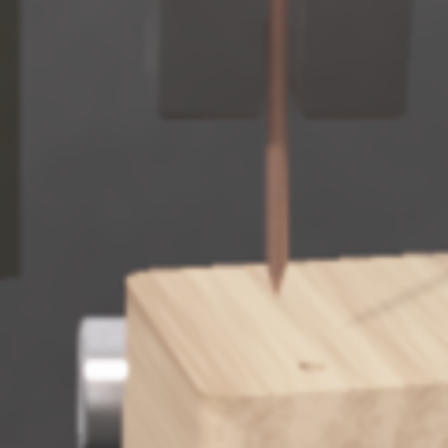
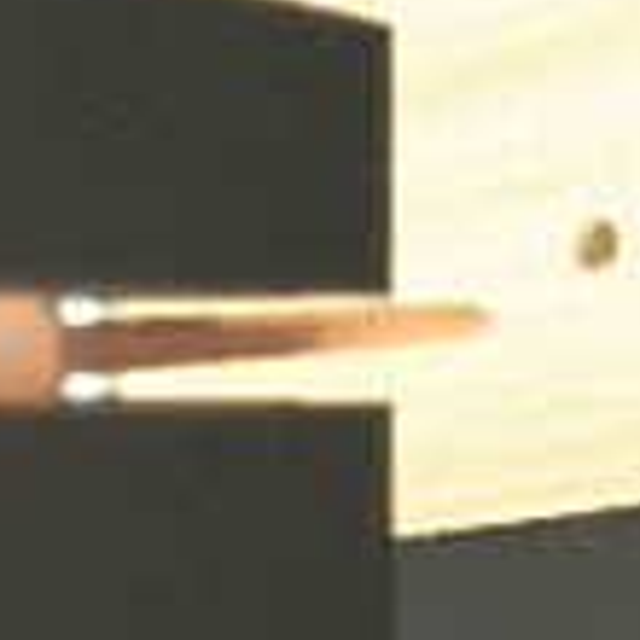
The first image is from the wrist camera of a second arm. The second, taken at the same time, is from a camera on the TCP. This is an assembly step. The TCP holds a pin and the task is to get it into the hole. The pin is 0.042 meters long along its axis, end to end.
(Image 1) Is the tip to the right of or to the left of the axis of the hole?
Left

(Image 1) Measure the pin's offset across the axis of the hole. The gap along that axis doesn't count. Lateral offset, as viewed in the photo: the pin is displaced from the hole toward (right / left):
Left

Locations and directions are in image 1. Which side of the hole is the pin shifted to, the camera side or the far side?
The far side, 1 mm.

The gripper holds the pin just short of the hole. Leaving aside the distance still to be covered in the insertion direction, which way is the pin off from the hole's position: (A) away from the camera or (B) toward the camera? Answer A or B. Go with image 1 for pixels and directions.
A

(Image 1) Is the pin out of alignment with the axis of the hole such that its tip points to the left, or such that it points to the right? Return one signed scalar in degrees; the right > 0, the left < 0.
3

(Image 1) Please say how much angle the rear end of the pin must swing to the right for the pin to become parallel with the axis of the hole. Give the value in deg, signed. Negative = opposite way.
3
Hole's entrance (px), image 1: (311, 366)
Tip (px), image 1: (276, 296)
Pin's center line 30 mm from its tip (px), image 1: (276, 67)
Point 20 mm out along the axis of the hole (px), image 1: (320, 218)
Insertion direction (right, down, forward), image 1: [-0.01, 0.90, 0.43]
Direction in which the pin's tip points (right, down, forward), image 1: [0.04, 0.90, 0.44]
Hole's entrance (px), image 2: (595, 243)
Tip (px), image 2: (496, 318)
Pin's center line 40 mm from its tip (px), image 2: (44, 351)
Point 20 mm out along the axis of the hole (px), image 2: (424, 227)
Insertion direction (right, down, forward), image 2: [0.54, 0.00, 0.84]
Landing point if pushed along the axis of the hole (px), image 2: (568, 320)
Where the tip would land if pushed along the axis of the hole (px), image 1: (273, 361)
